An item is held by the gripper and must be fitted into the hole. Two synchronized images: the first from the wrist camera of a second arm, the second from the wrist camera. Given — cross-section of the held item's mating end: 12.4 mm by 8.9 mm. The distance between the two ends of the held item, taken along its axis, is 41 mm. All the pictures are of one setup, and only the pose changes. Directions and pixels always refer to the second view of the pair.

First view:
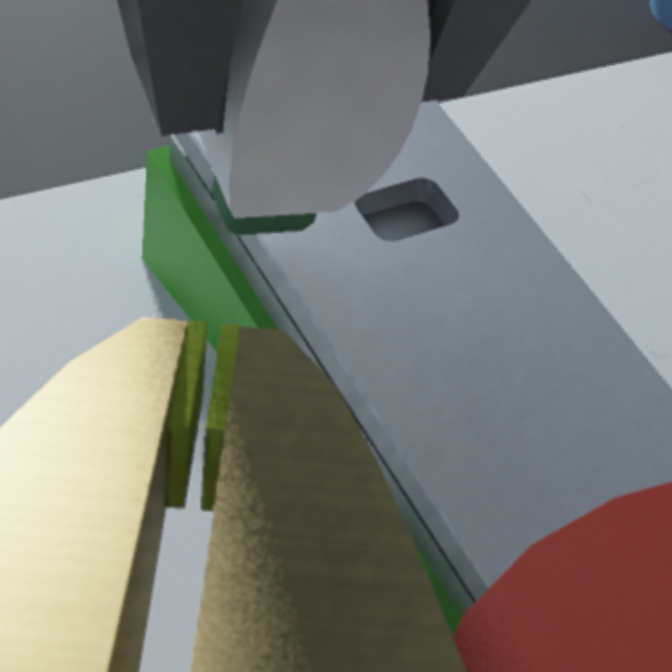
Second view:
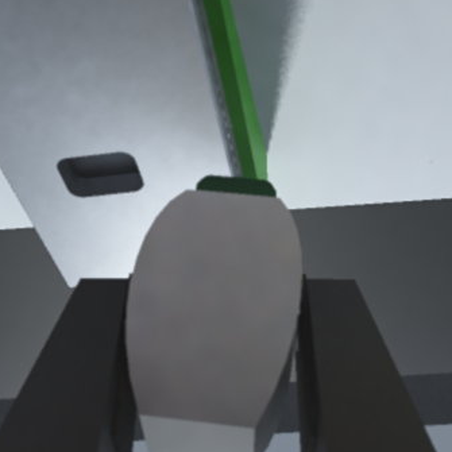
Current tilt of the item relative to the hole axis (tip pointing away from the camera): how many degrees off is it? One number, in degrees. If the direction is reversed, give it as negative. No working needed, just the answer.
-2
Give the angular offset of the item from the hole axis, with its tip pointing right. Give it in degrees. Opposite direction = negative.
6
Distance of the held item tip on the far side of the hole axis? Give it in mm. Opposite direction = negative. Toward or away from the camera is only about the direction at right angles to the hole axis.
-5.6

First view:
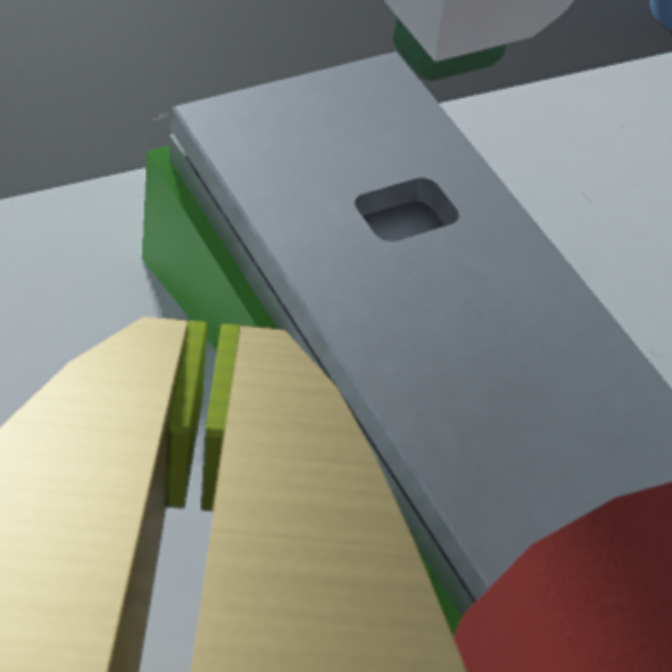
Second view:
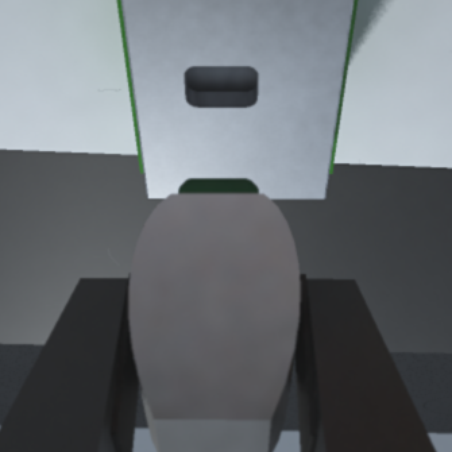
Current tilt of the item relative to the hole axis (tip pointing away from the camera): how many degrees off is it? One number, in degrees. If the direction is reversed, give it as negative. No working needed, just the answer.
0
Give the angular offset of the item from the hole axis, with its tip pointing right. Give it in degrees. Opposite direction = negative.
0
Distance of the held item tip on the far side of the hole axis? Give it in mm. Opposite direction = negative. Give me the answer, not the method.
0.0

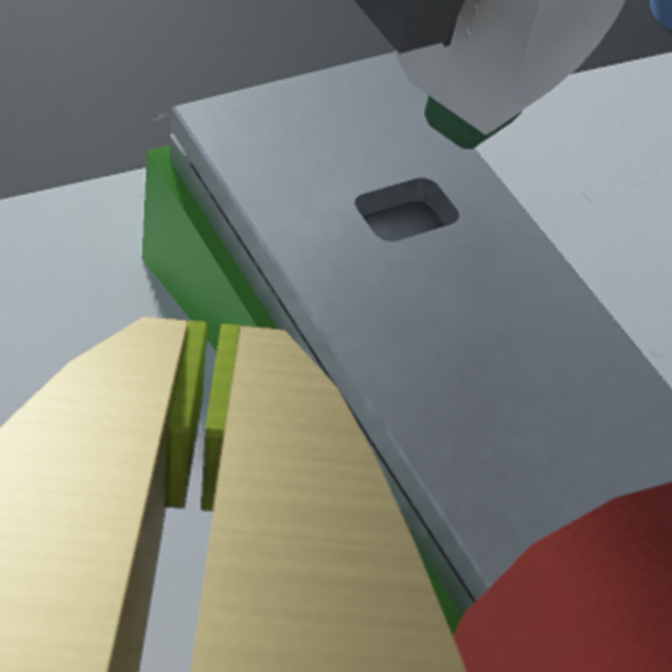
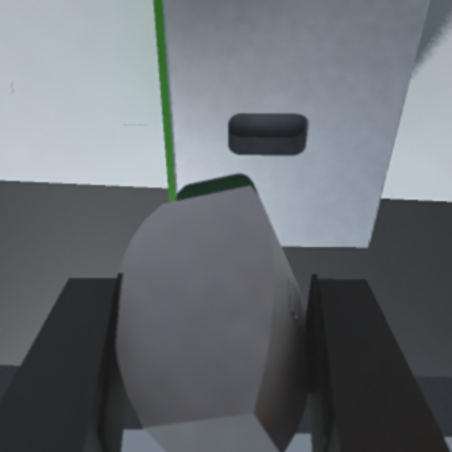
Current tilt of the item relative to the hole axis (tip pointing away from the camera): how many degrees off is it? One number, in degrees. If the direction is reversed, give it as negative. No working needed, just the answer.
0
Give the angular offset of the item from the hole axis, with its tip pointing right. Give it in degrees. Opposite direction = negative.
0
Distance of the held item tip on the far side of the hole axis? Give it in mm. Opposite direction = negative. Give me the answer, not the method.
0.7

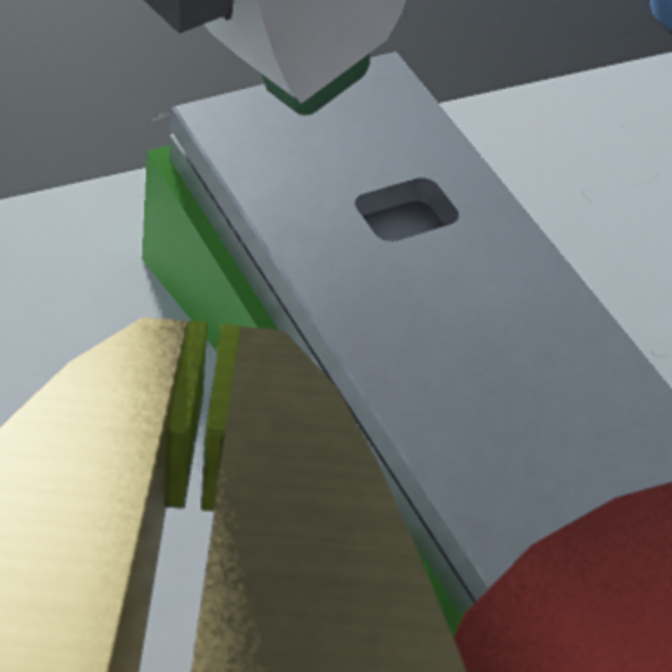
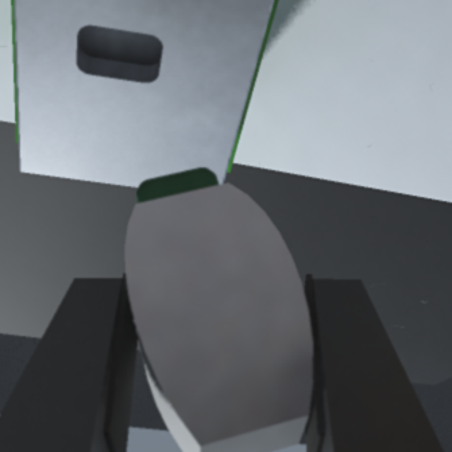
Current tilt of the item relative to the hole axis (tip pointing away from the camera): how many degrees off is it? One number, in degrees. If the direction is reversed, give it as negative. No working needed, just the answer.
-6
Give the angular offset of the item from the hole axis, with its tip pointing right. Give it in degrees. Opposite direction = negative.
-18
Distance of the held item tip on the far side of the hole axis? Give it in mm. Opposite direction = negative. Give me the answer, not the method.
9.9

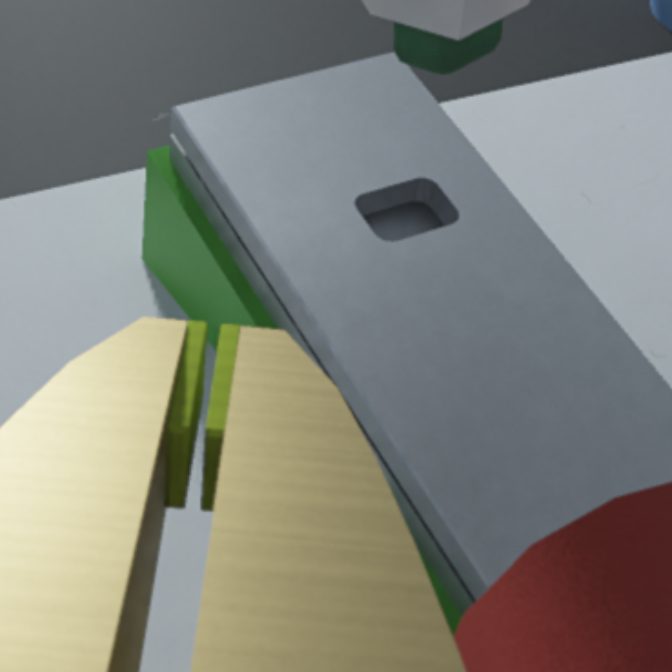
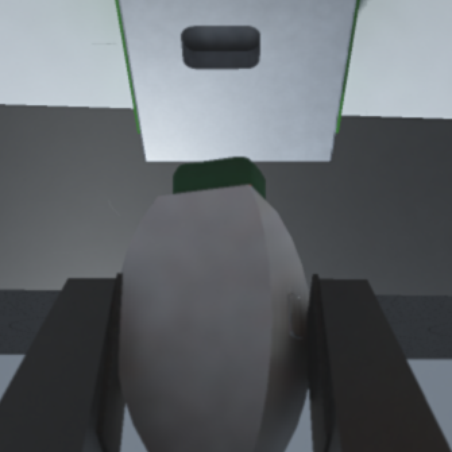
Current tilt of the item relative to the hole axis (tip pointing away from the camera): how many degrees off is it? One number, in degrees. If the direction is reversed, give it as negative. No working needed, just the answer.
-17
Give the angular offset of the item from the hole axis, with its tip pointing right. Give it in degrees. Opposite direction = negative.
-1
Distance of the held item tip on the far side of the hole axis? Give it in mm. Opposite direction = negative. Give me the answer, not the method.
-0.3
